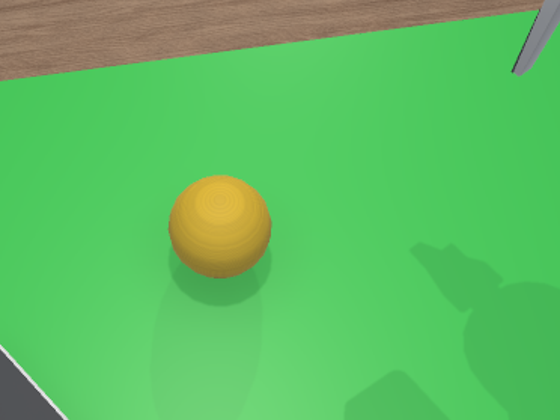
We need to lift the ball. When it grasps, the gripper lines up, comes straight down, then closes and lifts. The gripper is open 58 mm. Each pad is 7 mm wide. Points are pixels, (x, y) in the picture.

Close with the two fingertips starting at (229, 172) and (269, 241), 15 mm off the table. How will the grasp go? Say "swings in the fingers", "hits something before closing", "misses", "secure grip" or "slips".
hits something before closing
